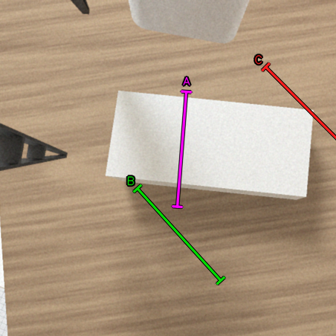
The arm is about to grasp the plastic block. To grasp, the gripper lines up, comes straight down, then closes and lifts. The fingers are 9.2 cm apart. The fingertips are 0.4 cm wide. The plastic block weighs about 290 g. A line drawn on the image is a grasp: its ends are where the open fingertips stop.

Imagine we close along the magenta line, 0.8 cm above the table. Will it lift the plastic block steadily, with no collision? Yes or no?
Yes
